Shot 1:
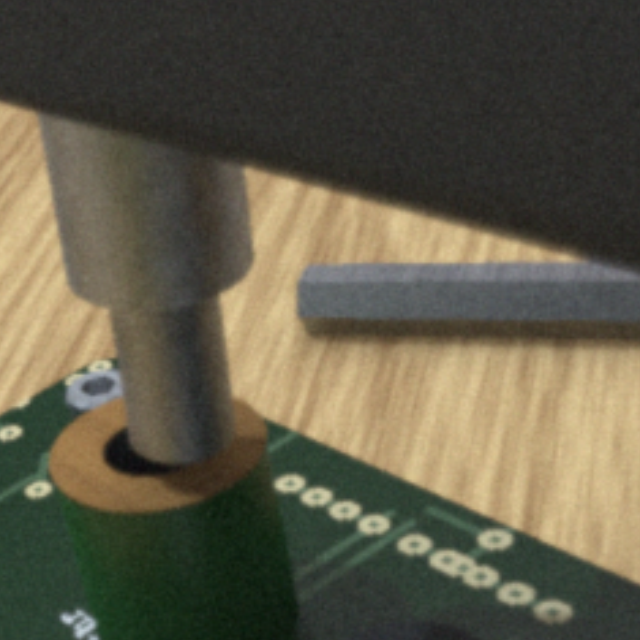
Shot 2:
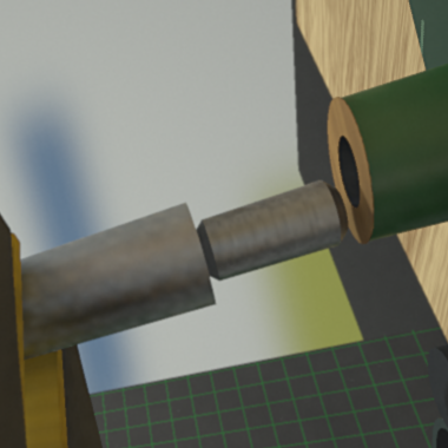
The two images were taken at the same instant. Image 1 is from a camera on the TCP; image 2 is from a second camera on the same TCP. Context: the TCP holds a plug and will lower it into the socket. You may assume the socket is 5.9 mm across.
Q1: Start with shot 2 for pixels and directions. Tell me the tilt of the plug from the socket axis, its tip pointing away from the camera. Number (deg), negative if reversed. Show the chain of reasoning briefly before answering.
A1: Tip at [339, 209]
20 mm back along its center line: [99, 285]
If it were straight, that would be at [98, 273]
The difference has a component of 1.7 px closer to the camera
At about 1.85 px/mm, that's 1.7 / 1.85 = 0.9 mm
Its tail end leans asin(0.9 / 20) = 3° that way, so its tip points farther from the camera
So: +3

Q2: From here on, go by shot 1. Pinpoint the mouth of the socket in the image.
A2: [155, 446]

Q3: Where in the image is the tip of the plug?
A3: [184, 444]

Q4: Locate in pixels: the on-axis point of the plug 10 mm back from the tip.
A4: [160, 282]

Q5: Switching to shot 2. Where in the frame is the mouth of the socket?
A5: [349, 172]

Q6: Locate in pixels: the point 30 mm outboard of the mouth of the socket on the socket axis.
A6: [4, 269]

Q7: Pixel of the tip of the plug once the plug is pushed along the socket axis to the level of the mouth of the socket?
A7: [357, 205]

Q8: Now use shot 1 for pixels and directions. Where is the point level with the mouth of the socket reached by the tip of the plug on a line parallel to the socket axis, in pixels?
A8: [188, 464]
